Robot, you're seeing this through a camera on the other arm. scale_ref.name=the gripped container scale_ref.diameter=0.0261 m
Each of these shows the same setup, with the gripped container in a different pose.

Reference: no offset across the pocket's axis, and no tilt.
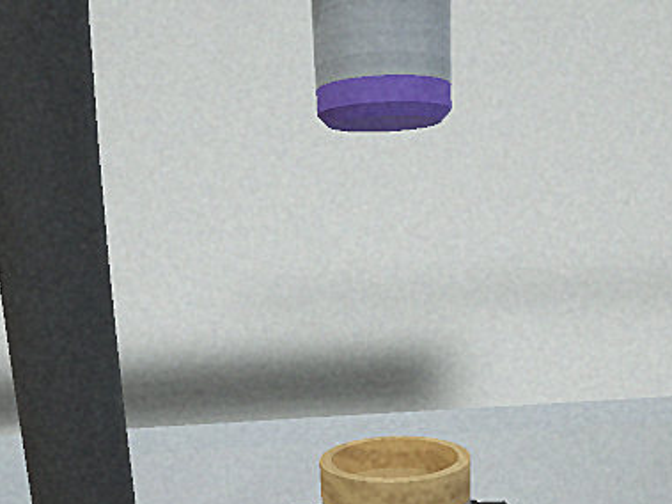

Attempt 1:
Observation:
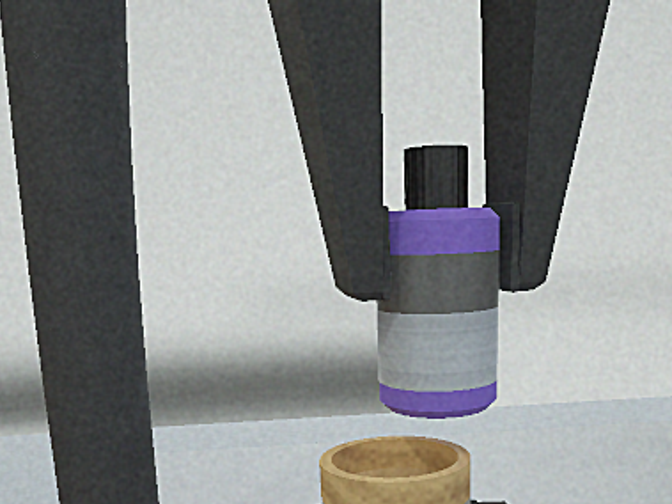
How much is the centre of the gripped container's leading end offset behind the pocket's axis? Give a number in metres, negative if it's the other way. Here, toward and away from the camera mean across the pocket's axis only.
0.0062

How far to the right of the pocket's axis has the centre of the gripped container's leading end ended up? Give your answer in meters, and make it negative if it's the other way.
0.0098

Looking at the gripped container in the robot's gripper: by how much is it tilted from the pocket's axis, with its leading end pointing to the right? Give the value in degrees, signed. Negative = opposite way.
-0.2

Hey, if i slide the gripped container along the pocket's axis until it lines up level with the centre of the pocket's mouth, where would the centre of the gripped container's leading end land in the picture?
[438, 447]
